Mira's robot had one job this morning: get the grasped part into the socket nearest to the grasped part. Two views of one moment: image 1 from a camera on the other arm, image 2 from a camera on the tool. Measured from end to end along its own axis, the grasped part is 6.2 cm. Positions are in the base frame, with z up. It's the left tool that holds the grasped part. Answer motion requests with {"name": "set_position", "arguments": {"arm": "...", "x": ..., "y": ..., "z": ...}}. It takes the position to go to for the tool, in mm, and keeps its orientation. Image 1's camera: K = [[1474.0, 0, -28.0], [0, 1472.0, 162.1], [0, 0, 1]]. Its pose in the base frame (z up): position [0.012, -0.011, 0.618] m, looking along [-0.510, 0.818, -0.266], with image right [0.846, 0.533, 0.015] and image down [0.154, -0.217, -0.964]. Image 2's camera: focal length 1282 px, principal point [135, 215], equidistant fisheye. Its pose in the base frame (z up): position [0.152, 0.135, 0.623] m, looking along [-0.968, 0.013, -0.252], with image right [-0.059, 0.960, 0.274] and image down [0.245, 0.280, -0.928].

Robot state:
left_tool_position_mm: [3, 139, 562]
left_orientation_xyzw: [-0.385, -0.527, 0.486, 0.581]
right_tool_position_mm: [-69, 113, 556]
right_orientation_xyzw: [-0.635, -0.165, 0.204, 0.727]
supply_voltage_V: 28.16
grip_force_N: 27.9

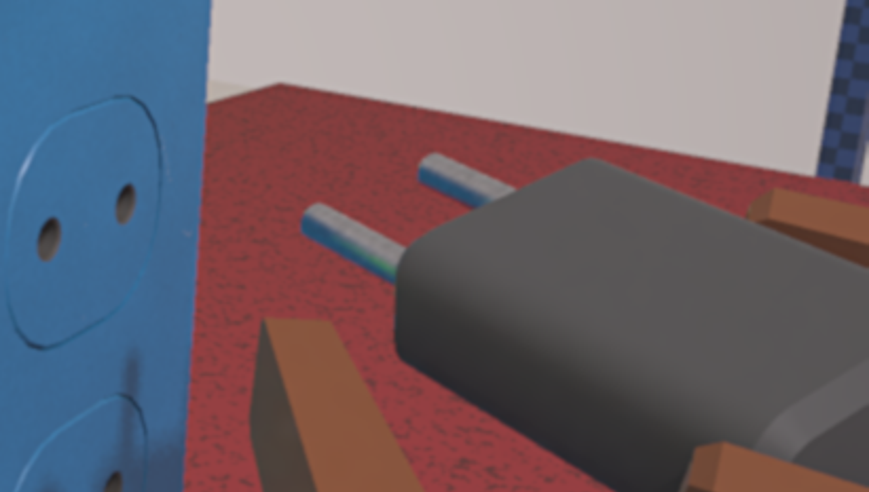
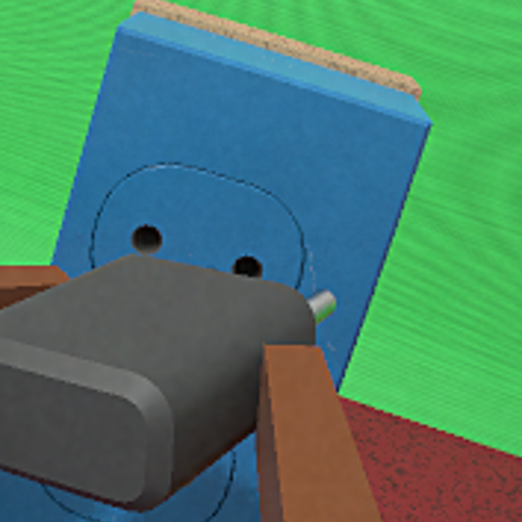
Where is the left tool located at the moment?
[3, 139, 562]
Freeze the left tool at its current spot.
{"name": "set_position", "arguments": {"arm": "left", "x": 3, "y": 139, "z": 562}}
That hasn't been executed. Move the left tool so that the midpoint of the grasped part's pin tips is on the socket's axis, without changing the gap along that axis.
{"name": "set_position", "arguments": {"arm": "left", "x": 2, "y": 127, "z": 555}}
